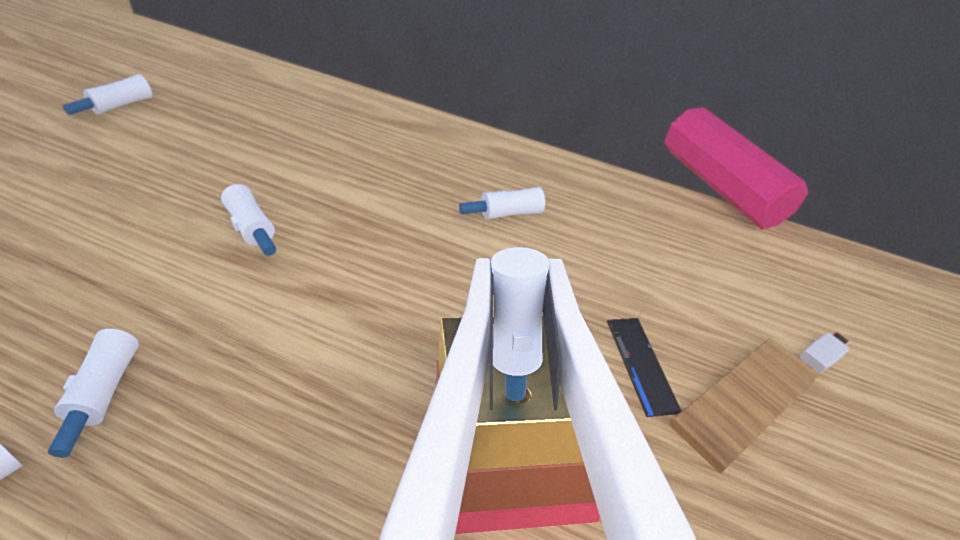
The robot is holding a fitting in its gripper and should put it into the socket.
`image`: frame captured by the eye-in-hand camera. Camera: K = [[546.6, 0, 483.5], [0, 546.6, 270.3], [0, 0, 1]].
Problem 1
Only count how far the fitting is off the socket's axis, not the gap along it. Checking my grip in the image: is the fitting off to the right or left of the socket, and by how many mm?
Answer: Left, 1.2 mm
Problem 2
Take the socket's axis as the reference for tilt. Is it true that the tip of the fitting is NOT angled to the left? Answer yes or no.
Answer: yes
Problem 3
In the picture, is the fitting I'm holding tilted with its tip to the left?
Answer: No
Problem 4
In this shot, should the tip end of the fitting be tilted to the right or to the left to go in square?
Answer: It should be tilted to the left.
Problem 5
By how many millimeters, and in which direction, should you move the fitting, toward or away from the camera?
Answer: 1.8 mm away from the camera
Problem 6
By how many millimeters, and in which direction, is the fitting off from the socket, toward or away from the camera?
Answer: 1.8 mm toward the camera
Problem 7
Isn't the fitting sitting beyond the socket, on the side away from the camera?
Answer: No
